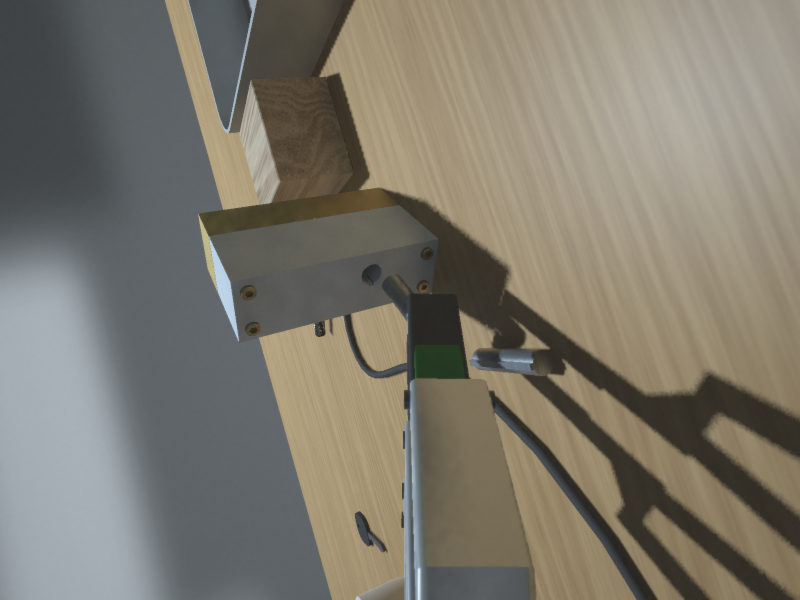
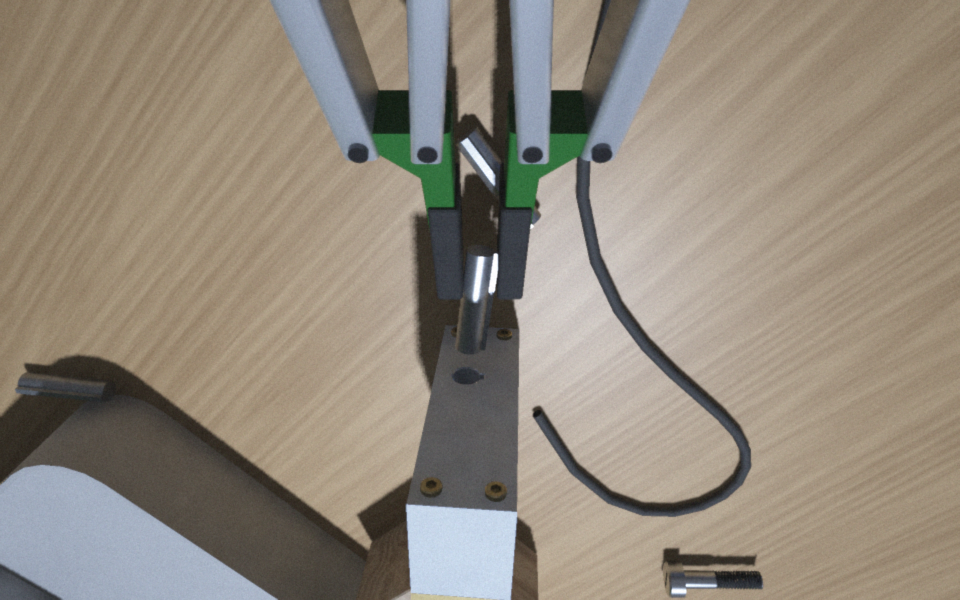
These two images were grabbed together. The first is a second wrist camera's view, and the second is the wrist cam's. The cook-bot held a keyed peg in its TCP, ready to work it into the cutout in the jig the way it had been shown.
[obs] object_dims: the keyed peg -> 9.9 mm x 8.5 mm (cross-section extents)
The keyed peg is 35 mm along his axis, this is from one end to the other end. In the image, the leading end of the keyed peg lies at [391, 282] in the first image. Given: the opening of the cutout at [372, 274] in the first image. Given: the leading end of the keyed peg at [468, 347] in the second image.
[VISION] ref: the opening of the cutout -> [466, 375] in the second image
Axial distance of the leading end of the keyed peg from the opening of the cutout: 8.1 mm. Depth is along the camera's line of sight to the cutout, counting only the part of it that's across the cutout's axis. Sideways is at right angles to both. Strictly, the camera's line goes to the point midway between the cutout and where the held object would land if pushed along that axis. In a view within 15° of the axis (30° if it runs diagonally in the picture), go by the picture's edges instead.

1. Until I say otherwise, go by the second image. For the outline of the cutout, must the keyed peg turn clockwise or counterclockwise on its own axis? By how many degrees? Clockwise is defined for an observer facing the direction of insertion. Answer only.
clockwise, 4°

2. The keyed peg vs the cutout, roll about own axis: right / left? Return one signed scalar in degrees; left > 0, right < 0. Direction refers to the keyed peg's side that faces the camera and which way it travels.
-4

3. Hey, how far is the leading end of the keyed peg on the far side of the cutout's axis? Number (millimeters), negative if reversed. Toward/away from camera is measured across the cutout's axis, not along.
5

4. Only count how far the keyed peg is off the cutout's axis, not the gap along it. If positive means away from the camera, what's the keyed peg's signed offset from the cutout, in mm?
+5 mm

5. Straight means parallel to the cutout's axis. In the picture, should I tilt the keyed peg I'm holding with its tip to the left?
No

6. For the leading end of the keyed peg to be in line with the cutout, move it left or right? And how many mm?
0 mm
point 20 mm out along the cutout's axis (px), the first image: [395, 301]
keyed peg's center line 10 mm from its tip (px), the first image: [403, 298]
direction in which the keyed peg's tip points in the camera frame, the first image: [-0.47, -0.62, 0.63]
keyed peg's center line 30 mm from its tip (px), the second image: [478, 265]
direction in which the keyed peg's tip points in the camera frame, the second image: [-0.12, 0.86, 0.49]
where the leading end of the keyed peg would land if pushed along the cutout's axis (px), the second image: [467, 367]
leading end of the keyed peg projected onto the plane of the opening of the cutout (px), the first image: [382, 272]

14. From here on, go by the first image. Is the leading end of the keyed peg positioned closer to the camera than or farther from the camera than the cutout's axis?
farther

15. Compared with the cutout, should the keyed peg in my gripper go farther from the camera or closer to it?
It should go closer to the camera.
